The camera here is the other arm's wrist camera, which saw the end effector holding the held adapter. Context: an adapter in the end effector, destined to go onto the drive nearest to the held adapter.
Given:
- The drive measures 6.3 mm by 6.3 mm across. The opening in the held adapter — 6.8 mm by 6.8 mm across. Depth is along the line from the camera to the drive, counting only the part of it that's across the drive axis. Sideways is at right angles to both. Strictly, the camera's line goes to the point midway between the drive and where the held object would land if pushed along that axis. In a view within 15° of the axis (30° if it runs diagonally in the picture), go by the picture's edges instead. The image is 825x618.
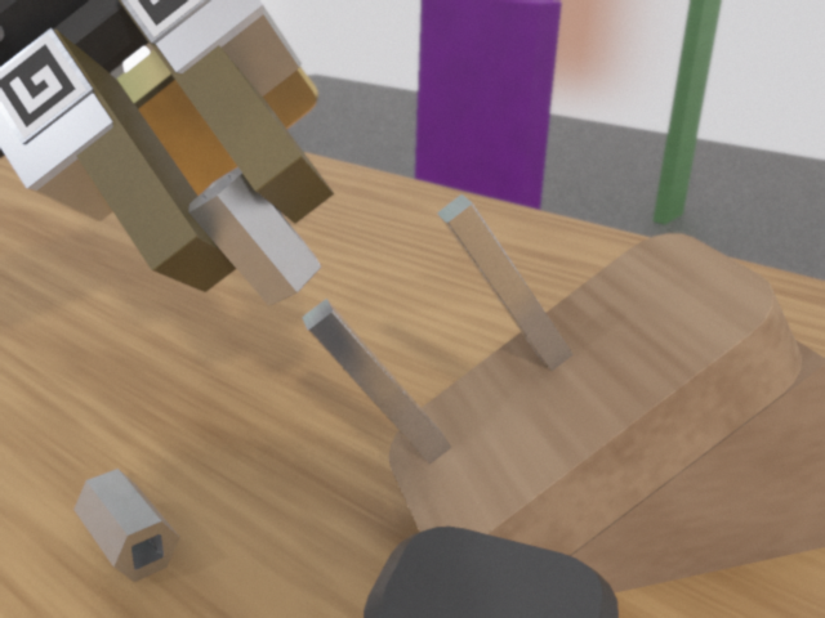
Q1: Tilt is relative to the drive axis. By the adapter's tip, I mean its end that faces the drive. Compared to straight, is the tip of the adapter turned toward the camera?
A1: Yes

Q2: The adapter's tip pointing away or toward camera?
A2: toward

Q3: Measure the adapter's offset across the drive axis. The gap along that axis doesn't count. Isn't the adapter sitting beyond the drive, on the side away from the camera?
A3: Yes

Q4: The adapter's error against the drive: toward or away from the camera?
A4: Away

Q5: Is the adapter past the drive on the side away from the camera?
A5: Yes
